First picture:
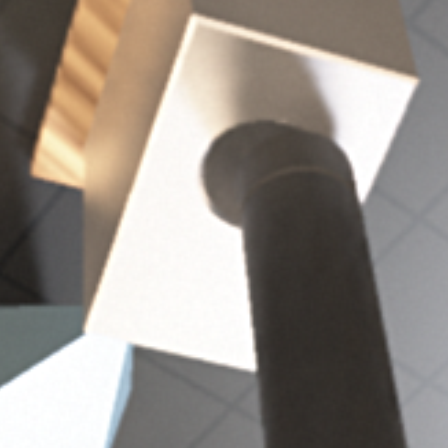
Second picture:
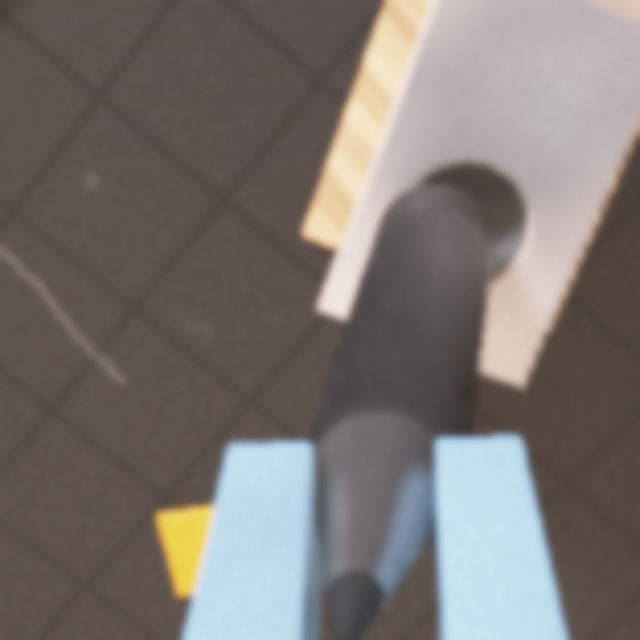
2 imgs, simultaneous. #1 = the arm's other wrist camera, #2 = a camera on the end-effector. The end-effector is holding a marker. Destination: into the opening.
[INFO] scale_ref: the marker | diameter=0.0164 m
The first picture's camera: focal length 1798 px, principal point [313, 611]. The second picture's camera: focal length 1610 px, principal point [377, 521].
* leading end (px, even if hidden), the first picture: [294, 179]
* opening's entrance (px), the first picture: [262, 176]
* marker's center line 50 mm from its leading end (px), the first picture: [330, 417]
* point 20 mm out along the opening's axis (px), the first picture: [273, 262]
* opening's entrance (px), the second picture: [467, 224]
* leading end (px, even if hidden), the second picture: [435, 240]
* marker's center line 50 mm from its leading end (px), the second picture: [404, 379]
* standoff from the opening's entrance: 3.2 mm
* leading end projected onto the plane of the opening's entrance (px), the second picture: [436, 233]
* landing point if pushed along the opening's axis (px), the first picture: [292, 166]

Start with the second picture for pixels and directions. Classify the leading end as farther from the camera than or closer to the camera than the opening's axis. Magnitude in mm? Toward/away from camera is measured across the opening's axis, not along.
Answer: farther, 2.1 mm

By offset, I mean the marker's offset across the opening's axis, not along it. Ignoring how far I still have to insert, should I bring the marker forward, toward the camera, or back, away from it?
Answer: I should bring it forward.

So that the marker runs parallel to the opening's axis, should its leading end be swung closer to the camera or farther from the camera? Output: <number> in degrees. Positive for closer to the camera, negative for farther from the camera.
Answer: 0

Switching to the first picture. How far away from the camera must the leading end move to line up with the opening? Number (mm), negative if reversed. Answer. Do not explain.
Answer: 1.0
